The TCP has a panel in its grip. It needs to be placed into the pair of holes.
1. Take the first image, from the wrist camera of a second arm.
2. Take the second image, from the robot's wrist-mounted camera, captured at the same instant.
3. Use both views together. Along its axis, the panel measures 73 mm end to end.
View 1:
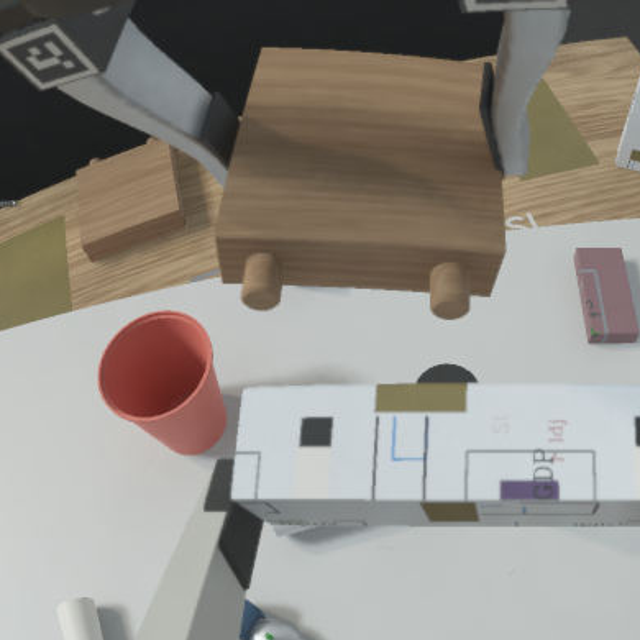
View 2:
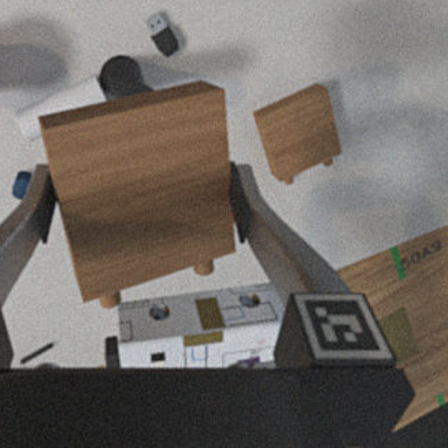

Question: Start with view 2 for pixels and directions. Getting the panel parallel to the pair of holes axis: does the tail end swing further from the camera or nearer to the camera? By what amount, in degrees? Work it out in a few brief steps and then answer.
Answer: Tip at (158, 285)
50 mm back along its center line: (140, 167)
If it were straight, that would be at (151, 173)
The difference has a component of 7.5 px further from the camera
At about 1.54 px/mm, that's 7.5 / 1.54 = 4.9 mm
Its tail end leans asin(4.9 / 50) = 6° that way, so its tip points nearer to the camera
=> Nearer, 6°
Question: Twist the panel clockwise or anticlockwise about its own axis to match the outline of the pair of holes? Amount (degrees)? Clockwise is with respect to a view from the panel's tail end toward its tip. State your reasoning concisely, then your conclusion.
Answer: Across its tip, its midline runs from (100, 305) to (212, 267)
Matched to the pair of holes, that would run from (99, 296) to (217, 275)
So it's rolled about 13° anticlockwise
=> Clockwise, 13°
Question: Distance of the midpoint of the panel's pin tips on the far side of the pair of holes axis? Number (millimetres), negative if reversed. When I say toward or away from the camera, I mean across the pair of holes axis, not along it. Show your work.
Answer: View 2: tip at (158, 285), pair of holes at (204, 306)
View 1: tip at (355, 304), pair of holes at (450, 408)
Let g be the gap along the axis, d the offset away from view 2's camera, and s the offset to the right in view 2
s ≈ -18.0 mm
In view 2 it looks 6.6 mm out along the axis: 0.68 g + 0.74 d + 0.05 s = 6.6
In view 1 it looks 20.2 mm out along the axis: 0.94 g - 0.34 d + 0.09 s = 20.2
Solving: g = 20.2 mm, d = -8.4 mm
=> -8.4
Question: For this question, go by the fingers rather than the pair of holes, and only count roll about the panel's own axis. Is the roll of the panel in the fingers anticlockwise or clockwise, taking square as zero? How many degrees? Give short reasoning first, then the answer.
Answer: Across its tip, its midline runs from (100, 305) to (212, 267)
Square in the fingers, that would run from (99, 292) to (219, 279)
So it's rolled about 19° anticlockwise
=> Anticlockwise, 19°
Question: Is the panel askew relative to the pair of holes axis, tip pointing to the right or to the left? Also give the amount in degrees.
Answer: Right, 4°
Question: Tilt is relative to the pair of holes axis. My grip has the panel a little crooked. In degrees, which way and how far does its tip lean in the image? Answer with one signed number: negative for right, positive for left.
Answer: -4°
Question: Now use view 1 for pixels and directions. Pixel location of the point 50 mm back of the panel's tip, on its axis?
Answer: (369, 135)
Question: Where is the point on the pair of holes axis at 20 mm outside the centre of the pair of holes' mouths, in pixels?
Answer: (453, 316)
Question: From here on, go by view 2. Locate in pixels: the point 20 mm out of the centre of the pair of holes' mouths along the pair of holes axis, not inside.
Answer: (204, 269)
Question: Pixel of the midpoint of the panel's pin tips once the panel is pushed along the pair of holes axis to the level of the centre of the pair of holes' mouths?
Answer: (161, 322)
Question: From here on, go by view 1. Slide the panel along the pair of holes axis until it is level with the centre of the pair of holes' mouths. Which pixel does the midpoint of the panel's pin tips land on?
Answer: (346, 399)
